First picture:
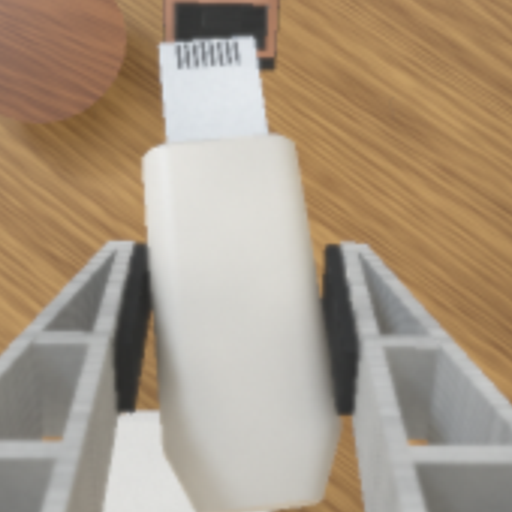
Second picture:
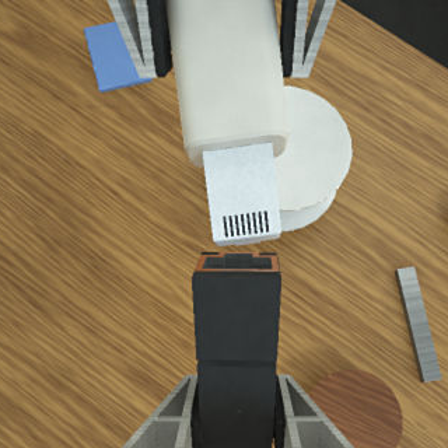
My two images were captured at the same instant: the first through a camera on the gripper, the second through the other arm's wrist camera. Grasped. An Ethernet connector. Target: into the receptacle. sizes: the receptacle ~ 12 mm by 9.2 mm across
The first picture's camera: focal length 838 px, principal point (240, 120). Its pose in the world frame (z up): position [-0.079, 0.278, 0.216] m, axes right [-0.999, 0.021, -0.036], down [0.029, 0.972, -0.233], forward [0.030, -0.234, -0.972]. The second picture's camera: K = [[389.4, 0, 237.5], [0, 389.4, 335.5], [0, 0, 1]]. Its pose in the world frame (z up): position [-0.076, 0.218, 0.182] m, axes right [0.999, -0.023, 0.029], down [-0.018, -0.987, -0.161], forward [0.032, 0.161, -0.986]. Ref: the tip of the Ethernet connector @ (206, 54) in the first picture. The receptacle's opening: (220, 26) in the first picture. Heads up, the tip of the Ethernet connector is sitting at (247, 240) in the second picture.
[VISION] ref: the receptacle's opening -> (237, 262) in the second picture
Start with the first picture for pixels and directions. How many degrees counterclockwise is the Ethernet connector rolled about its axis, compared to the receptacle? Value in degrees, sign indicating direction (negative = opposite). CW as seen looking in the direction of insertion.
1
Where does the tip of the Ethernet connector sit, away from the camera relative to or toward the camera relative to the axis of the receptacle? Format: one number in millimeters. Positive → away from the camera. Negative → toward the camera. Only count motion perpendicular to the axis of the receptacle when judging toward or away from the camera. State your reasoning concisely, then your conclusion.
The first picture: tip at (206, 54), receptacle at (220, 26)
The second picture: tip at (247, 240), receptacle at (237, 262)
Let g be the gap along the axis, d the offset away from the first picture's camera, and s the offset to the right in the first picture
s ≈ -1.6 mm
In the first picture it looks 3.5 mm out along the axis: 0.54 g + 0.84 d + 0.01 s = 3.5
In the second picture it looks 3.9 mm out along the axis: 0.95 g + 0.3 d + 0.02 s = 3.9
Solving: g = 3.5 mm, d = 1.9 mm
Final answer: 1.9
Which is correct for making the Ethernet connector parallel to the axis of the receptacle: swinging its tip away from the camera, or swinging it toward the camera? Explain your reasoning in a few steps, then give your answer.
If it were straight, the Ethernet connector would be seen about 34° from end-on
It's seen about 57° from end-on
Its rear end leans 57 - 34 = 23° away from the camera, so its tip points toward the camera
Final answer: away
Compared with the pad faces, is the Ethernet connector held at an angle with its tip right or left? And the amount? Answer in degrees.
left, 7°
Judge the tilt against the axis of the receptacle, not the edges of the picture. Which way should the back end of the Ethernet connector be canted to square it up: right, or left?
It should be canted left.
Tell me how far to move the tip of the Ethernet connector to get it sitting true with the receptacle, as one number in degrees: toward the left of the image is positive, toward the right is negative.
-8°
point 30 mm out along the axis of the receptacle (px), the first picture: (213, 189)
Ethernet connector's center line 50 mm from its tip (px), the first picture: (256, 484)
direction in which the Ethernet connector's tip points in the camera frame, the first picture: [-0.12, -0.87, 0.48]
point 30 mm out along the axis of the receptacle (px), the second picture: (237, 56)
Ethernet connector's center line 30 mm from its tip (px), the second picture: (226, 61)
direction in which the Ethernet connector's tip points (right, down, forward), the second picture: [0.12, 0.99, 0.10]
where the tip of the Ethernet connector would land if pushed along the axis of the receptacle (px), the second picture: (247, 259)
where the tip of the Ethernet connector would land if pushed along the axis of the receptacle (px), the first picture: (207, 38)
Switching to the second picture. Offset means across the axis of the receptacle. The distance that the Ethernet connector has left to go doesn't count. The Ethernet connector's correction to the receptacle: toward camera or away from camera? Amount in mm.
Toward camera, 1.9 mm.
